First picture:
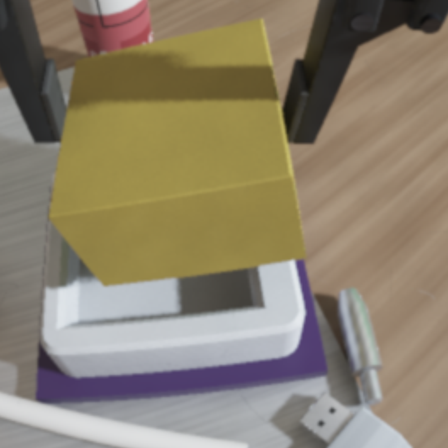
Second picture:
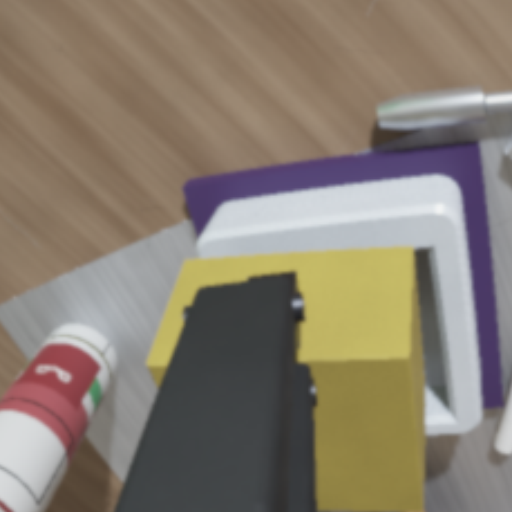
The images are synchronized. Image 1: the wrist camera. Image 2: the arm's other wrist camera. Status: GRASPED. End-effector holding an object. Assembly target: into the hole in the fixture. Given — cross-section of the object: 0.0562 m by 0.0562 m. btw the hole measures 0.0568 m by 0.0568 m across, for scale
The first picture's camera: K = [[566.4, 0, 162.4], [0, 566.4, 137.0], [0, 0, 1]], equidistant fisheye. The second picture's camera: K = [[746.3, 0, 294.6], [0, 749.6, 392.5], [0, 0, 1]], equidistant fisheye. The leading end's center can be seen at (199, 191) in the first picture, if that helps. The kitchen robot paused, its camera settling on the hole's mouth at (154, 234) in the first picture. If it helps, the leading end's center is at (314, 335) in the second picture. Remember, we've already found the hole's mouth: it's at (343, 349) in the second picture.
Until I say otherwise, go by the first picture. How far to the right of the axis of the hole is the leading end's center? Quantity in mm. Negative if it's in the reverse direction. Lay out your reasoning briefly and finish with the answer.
Leading end at (199, 191), hole at (154, 234)
Gap along the axis ≈ 15.2 mm
Pushed straight in, it lands at (203, 220)
Its miss has a component of 49.9 px to the right
Scale that way ≈ 3.16 px/mm
Offset = 49.9 / 3.16 = 15.8 mm
So: +15.8
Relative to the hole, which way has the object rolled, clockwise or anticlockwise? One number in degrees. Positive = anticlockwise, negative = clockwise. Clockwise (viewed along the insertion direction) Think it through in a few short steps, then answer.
Across its leading end, its midline runs from (110, 206) to (293, 175)
Matched to the hole, that would run from (110, 211) to (292, 169)
So it's rolled about 4° clockwise
So: -4
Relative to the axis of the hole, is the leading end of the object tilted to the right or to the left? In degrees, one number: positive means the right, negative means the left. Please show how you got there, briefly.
Leading end at (199, 191)
30 mm back along its center line: (172, 124)
If it were straight, that would be at (191, 120)
The difference has a component of 19.5 px to the left
At about 3.88 px/mm, that's 19.5 / 3.88 = 5.0 mm
Its rear end leans asin(5.0 / 30) = 10° that way, so its leading end points to the right
So: +10
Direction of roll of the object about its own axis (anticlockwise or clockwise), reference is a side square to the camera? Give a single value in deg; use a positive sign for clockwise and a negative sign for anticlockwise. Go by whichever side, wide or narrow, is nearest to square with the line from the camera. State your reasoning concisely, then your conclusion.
Across its leading end, its midline runs from (110, 206) to (293, 175)
Square to the camera, that would run from (112, 226) to (286, 155)
So it's rolled about 16° clockwise
So: +16
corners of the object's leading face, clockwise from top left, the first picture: (116, 138), (281, 107), (306, 259), (104, 287)
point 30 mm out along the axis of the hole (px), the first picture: (140, 174)
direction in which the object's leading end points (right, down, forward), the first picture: [0.28, 0.65, 0.71]
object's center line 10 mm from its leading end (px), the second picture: (309, 362)
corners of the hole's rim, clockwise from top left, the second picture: (226, 275), (428, 253), (450, 418), (273, 427)
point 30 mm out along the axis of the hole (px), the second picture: (328, 416)
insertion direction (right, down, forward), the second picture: [0.18, -0.62, 0.76]
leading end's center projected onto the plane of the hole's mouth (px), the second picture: (323, 304)
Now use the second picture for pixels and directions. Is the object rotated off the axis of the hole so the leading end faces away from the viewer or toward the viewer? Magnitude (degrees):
9° toward
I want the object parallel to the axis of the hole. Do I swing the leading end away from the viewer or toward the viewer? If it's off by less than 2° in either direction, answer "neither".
away
